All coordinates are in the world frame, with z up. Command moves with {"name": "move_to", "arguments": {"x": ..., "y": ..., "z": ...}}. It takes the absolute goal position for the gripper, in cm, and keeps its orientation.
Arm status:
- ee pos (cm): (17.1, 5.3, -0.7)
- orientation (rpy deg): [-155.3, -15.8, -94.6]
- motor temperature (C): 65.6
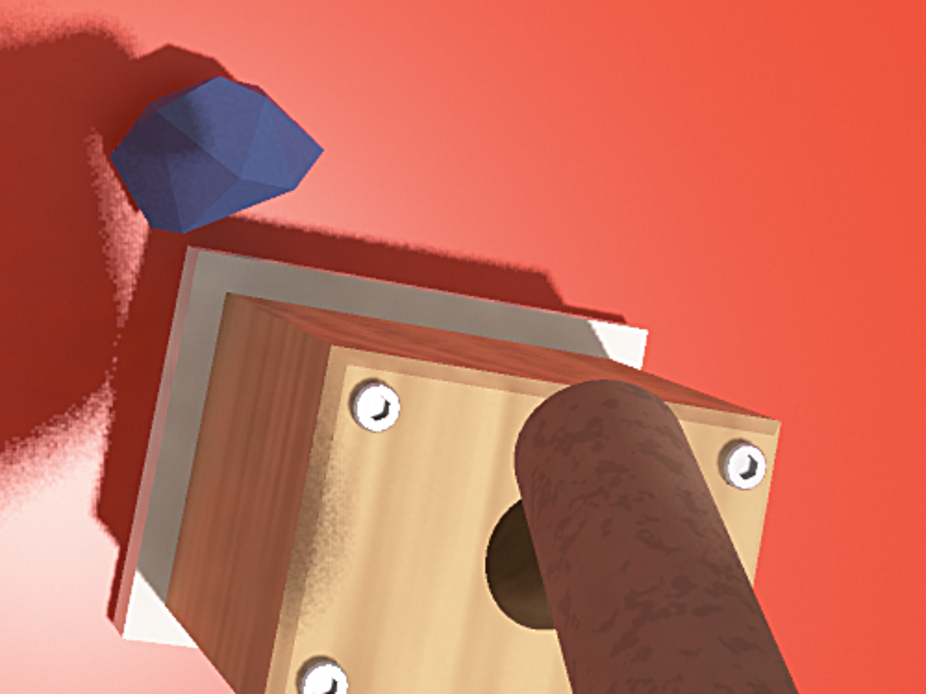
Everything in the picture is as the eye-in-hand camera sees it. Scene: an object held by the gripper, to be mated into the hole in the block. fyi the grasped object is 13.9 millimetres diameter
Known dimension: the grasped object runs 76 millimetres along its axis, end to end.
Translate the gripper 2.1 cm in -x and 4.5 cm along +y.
{"name": "move_to", "arguments": {"x": 15.0, "y": 9.8, "z": -0.7}}
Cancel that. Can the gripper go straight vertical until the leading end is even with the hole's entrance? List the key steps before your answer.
Now at (17.1, 5.3, -0.7)
Move by (0.0, 0.0, -5.8)
x: 17.1 + 0.0 = 17.1
y: 5.3 + 0.0 = 5.3
z: -0.7 - 5.8 = -6.5
Answer: {"name": "move_to", "arguments": {"x": 17.1, "y": 5.3, "z": -6.5}}
